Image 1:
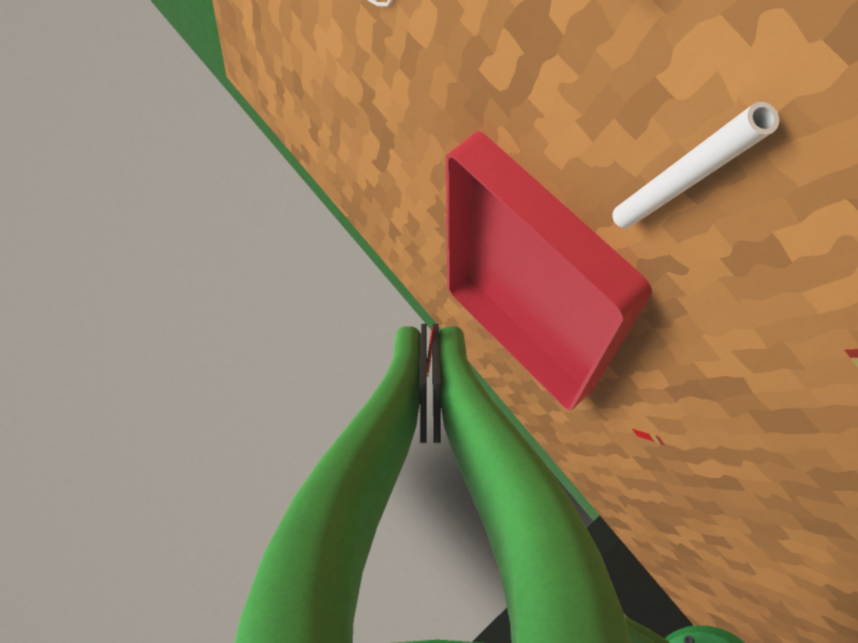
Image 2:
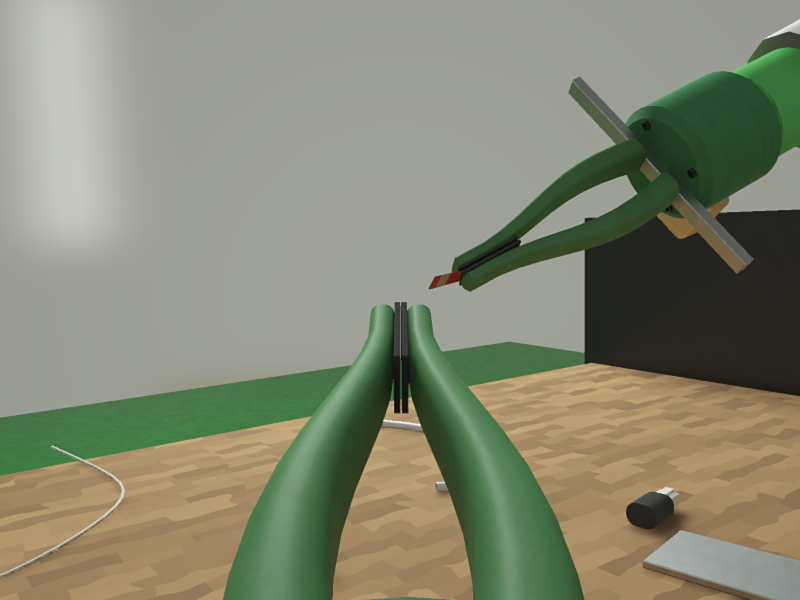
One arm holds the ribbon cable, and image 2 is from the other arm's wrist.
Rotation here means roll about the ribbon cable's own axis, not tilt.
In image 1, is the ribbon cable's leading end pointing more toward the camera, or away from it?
Away
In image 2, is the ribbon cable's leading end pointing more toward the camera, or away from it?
Toward
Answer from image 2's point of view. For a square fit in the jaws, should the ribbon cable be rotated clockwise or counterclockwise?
Clockwise
